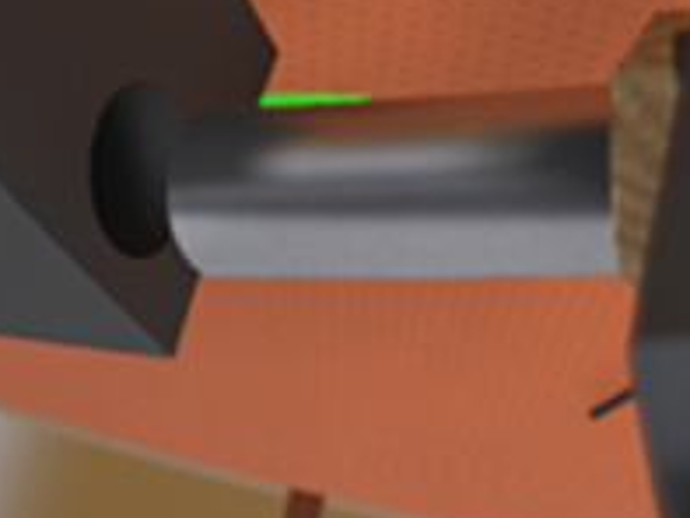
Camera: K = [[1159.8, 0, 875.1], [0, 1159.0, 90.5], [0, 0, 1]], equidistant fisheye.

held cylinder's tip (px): (210, 193)
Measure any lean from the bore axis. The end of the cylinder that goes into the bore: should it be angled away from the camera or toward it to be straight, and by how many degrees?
Toward the camera, 4°
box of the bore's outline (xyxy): [88, 80, 189, 259]
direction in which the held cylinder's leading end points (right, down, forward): [-1.00, 0.06, 0.08]
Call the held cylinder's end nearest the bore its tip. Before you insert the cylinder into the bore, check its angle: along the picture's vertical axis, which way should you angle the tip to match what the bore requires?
Up
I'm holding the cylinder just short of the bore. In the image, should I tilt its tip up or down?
Up
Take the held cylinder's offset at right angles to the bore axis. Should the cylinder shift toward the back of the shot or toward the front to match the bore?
Toward the back
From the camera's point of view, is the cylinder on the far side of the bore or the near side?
The near side
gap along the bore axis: 14 mm
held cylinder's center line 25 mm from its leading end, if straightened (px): (387, 200)
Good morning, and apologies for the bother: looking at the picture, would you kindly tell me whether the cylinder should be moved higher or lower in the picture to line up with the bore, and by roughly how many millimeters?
Higher, by 3 mm
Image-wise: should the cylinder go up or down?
Up
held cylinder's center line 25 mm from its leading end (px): (379, 188)
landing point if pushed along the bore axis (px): (128, 189)
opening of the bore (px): (142, 170)
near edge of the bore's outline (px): (88, 166)
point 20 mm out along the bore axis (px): (266, 174)
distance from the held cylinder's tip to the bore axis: 4 mm
